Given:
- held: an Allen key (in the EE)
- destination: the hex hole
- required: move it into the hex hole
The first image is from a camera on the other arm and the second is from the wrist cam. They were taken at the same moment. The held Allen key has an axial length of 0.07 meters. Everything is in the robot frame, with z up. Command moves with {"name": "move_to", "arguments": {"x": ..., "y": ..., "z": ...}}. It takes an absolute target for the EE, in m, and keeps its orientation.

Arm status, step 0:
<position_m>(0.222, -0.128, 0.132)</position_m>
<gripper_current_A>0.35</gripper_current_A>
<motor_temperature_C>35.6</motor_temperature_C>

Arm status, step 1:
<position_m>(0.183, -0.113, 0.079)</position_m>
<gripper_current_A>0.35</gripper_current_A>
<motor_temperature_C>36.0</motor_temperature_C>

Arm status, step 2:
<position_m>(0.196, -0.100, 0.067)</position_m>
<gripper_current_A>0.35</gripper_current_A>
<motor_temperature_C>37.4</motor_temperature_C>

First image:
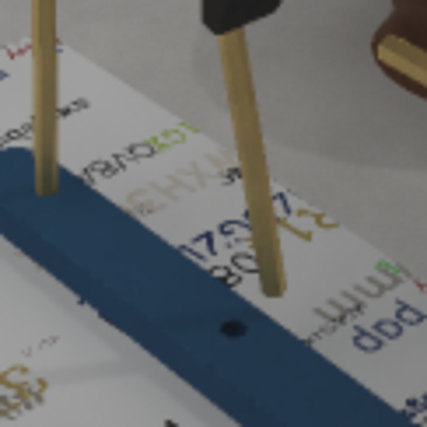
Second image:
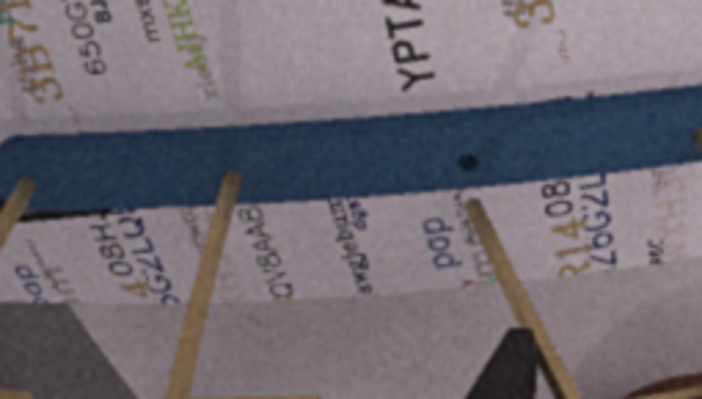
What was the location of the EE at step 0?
(0.222, -0.128, 0.132)
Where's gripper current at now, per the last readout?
0.35 A
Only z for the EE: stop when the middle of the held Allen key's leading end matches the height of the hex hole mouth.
{"name": "move_to", "arguments": {"x": 0.196, "y": -0.100, "z": 0.064}}
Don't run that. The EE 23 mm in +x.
{"name": "move_to", "arguments": {"x": 0.219, "y": -0.100, "z": 0.067}}
